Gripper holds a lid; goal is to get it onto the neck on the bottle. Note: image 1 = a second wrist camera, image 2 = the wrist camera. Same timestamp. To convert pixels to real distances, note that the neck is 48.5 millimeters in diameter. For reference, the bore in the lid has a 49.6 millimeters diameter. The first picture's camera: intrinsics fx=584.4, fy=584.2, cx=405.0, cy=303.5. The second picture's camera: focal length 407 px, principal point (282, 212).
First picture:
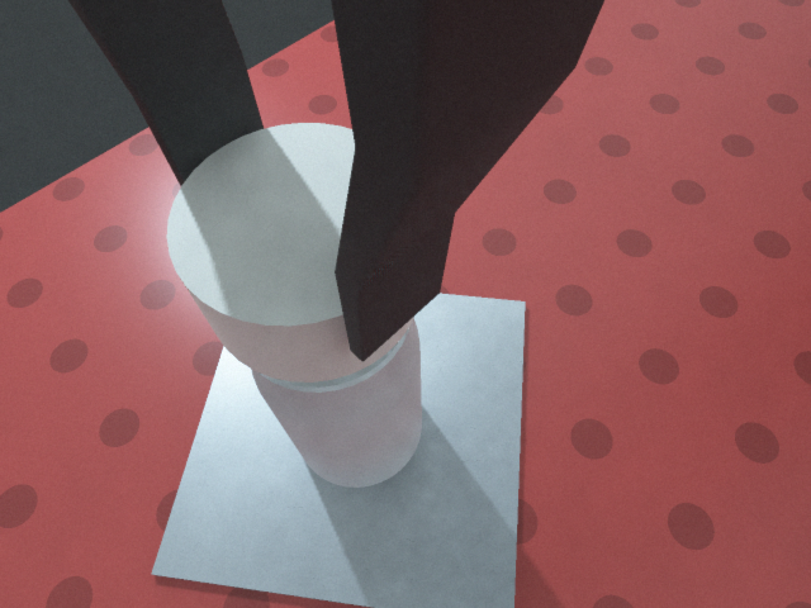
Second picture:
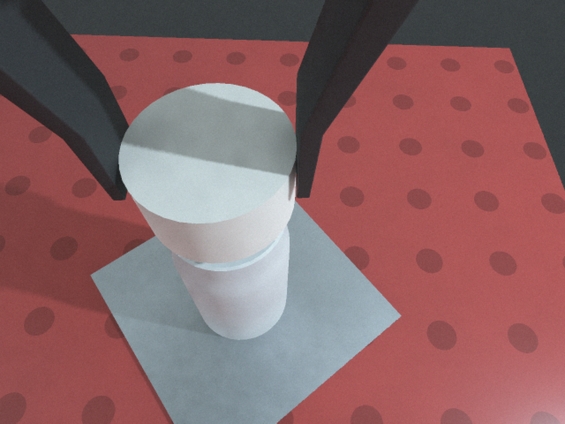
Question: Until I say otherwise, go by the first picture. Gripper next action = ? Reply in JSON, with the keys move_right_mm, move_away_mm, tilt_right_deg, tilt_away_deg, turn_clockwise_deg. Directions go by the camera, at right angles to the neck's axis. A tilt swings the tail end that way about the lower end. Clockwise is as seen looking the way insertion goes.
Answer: {"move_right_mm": 0.1, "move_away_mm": 0.0, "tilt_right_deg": -1, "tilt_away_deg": 1, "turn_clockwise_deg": 0}
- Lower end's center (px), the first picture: (315, 283)
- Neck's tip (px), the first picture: (322, 307)
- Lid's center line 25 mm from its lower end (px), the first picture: (298, 222)
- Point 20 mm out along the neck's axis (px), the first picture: (310, 265)
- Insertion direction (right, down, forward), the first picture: [0.03, 0.50, 0.86]
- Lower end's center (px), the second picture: (221, 195)
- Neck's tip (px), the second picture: (224, 212)
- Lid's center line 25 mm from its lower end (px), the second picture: (210, 152)
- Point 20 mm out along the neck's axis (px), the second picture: (218, 182)
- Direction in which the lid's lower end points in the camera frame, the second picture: [0.01, 0.50, 0.87]
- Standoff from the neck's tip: 12 mm
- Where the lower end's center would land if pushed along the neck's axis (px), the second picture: (224, 212)
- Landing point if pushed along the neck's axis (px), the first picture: (322, 307)
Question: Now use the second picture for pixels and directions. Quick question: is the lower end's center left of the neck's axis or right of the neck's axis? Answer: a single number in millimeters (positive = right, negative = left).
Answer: 0
